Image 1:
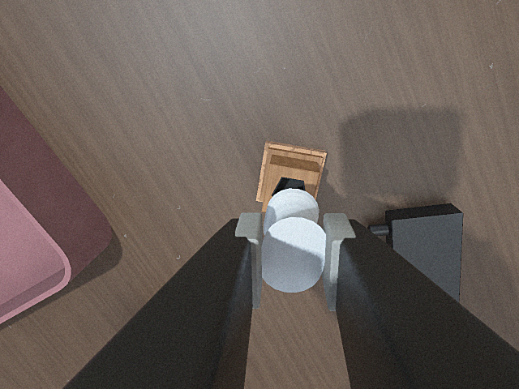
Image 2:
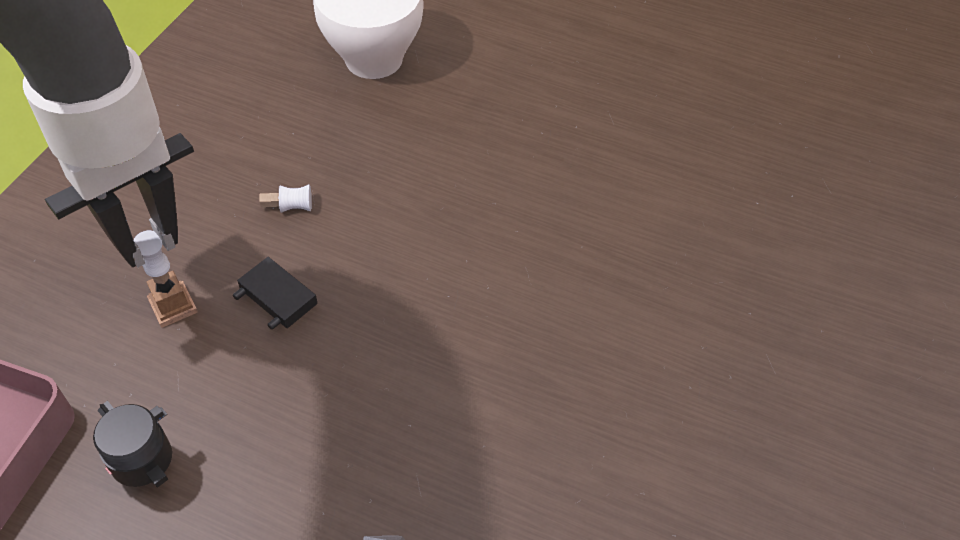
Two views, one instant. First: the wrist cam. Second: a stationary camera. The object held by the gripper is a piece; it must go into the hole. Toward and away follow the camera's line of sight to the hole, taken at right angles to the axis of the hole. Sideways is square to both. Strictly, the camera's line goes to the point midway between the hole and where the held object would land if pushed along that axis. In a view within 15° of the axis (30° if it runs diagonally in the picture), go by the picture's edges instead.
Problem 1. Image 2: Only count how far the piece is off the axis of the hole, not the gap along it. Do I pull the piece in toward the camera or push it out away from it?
Push it out away from the camera, 0.7 mm.
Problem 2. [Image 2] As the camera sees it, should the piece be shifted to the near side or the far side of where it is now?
the far side
